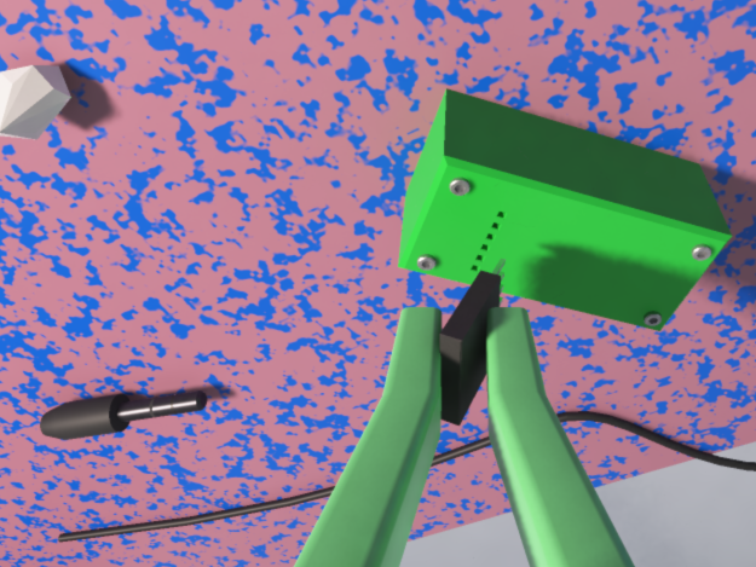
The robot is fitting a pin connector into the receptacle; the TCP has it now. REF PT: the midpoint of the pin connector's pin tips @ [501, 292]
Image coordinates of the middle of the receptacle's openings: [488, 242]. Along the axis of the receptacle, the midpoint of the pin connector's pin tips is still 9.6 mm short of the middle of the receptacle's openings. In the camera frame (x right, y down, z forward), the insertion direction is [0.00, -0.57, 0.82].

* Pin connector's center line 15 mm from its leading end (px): [476, 335]
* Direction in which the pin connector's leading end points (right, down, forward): [0.38, -0.41, 0.83]
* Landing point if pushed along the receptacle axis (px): [499, 262]
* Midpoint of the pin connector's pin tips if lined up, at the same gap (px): [489, 272]
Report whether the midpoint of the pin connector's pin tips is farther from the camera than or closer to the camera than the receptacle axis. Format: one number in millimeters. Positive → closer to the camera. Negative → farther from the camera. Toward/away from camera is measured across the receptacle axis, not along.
-6.3
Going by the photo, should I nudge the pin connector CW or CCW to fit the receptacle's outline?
Nudge it 19° CW.
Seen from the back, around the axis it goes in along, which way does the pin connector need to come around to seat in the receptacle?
Clockwise
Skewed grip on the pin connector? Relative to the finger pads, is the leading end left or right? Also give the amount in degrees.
22° right
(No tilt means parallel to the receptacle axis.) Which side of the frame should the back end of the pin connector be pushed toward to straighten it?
Right
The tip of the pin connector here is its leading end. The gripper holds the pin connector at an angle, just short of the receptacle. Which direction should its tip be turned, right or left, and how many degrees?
Left, 22 degrees
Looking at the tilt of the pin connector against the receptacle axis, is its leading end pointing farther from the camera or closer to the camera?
Farther
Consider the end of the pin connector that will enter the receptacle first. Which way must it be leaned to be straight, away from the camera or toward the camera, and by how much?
Toward the camera, 10°
